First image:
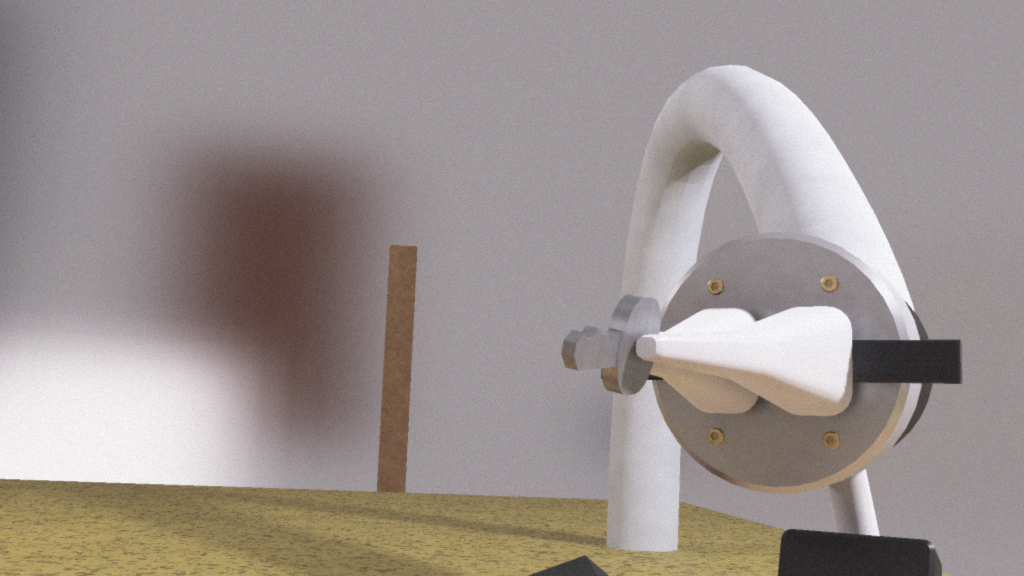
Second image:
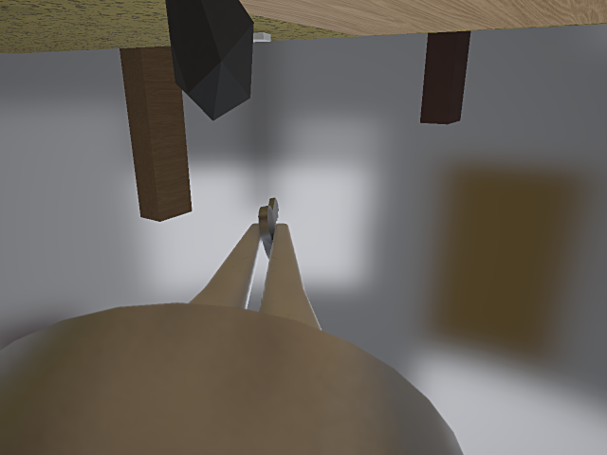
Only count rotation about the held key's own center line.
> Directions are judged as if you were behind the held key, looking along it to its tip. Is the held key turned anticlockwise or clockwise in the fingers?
anticlockwise
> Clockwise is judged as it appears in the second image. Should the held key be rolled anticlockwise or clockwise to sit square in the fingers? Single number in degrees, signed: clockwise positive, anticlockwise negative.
+12
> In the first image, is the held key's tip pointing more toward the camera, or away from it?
toward
